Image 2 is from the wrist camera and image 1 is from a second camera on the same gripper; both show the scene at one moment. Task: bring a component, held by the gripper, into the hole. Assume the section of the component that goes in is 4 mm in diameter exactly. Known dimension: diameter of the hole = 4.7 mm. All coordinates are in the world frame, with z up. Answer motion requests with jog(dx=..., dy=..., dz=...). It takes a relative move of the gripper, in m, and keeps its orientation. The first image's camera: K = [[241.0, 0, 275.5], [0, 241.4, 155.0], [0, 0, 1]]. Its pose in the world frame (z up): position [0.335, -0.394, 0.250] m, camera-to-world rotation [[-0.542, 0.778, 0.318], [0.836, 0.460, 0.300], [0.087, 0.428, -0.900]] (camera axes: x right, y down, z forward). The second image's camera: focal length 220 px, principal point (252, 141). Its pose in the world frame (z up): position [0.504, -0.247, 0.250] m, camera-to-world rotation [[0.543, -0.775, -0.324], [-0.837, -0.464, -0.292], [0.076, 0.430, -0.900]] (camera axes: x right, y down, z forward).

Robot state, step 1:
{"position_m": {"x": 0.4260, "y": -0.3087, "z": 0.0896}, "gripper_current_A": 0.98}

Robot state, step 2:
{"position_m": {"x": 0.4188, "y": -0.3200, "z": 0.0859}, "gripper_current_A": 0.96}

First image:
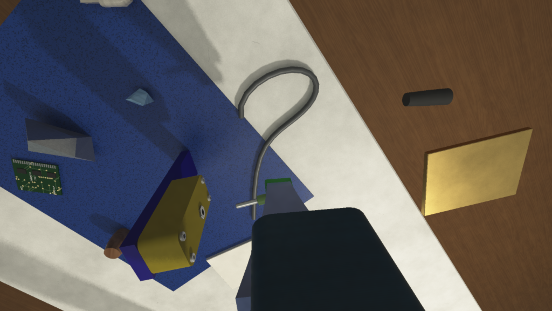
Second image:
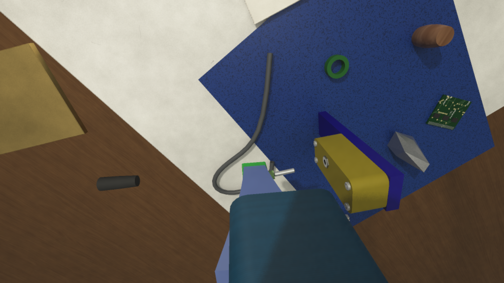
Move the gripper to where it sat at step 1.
jog(dx=0.0072, dy=0.0113, dz=0.0037)
